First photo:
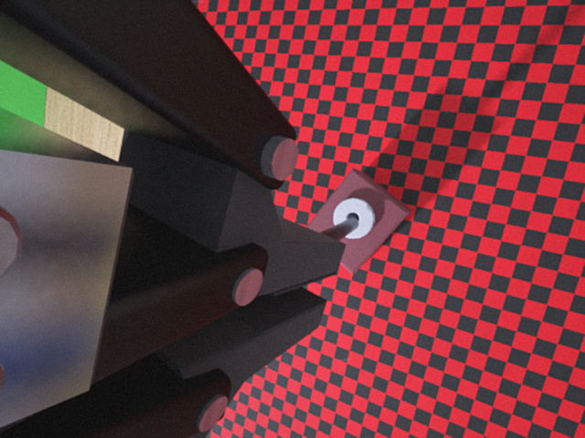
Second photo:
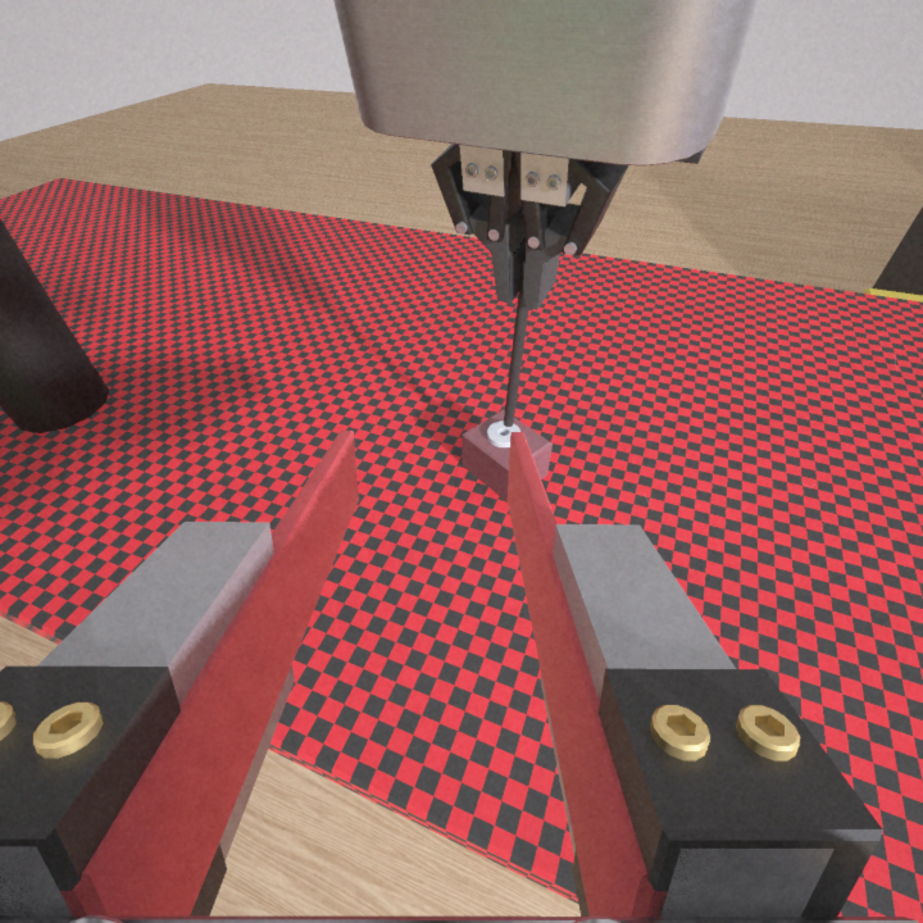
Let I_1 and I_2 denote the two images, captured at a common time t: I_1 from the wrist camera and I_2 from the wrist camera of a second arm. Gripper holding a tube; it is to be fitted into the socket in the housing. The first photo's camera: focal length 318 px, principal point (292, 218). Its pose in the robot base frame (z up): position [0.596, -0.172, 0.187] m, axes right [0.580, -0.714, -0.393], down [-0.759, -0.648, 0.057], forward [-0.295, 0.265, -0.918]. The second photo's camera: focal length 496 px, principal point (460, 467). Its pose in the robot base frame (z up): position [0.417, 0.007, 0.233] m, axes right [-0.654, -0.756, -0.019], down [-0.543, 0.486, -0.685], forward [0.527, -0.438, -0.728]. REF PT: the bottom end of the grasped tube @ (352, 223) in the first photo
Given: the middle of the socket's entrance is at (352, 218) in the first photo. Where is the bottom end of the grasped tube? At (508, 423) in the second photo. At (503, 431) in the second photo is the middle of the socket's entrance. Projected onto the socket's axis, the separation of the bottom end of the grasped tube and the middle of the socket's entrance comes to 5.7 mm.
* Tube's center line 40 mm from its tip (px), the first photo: (330, 236)
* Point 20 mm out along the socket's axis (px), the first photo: (342, 220)
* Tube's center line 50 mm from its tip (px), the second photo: (517, 350)
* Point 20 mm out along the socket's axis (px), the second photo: (505, 405)
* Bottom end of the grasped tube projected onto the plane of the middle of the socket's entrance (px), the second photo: (507, 430)
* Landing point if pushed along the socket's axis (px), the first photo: (355, 223)
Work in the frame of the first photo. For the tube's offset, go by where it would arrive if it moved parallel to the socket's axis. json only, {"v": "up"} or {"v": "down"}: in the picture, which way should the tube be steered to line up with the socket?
{"v": "up"}
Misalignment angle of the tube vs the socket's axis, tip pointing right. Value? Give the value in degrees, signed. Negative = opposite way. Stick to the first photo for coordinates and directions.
-1
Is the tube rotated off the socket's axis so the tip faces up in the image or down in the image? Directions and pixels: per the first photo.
Up
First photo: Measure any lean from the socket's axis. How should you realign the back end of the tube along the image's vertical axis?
Tilt it up
